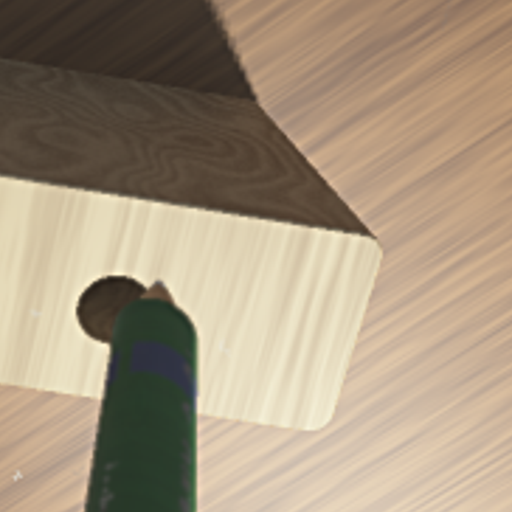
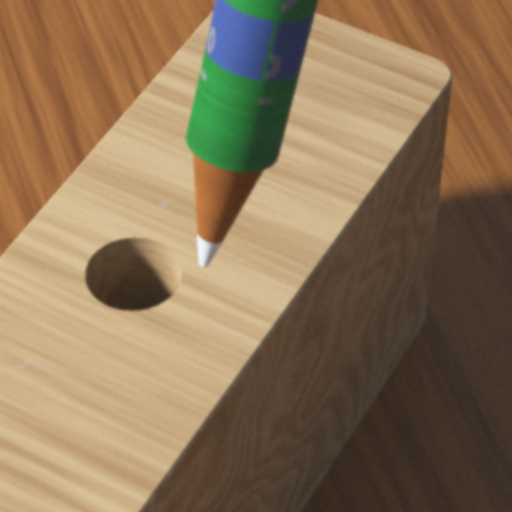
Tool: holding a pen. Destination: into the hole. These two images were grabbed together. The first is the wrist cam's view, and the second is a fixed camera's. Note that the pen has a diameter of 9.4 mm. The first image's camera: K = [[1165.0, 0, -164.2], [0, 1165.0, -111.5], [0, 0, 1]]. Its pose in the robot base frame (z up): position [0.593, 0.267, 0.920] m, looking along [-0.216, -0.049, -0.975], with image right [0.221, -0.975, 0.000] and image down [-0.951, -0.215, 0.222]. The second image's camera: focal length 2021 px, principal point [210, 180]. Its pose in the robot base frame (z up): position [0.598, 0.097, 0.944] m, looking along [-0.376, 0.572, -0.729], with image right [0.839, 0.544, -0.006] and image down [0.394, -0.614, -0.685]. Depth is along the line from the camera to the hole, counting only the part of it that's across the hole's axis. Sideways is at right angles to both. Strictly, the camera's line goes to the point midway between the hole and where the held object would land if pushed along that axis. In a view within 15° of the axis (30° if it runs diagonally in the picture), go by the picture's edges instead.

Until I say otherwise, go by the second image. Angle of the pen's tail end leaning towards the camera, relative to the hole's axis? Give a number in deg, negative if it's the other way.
-14

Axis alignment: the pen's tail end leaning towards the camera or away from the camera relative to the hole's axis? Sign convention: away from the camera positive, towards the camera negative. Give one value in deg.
14

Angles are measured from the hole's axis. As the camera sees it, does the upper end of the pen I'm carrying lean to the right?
Yes

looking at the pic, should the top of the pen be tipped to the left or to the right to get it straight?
left

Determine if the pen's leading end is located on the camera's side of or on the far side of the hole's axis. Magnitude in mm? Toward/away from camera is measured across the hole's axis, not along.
camera's side, 6 mm
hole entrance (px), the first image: [114, 309]
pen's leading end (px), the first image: [159, 282]
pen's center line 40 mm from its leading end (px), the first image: [143, 468]
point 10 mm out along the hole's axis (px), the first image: [133, 355]
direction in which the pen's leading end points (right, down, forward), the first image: [0.30, -0.11, 0.95]
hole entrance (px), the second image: [133, 273]
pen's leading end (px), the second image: [204, 264]
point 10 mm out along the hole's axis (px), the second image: [130, 210]
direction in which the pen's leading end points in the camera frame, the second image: [-0.19, 0.83, 0.52]
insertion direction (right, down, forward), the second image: [0.01, 0.68, 0.73]
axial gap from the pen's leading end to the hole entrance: 9 mm
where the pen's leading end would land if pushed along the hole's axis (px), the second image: [204, 318]
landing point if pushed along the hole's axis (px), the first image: [142, 247]
